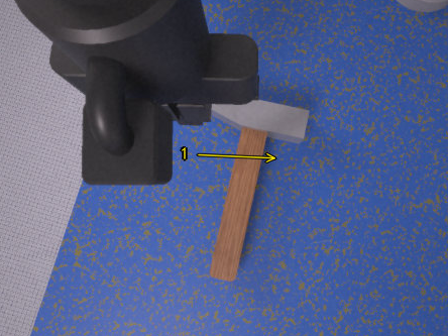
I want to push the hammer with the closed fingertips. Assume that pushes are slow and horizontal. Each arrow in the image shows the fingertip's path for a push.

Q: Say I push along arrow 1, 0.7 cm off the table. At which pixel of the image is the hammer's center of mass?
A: (259, 125)

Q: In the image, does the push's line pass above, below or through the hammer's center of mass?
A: Below it

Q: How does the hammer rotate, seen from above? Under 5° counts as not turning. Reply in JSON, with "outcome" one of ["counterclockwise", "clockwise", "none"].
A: {"outcome": "counterclockwise"}
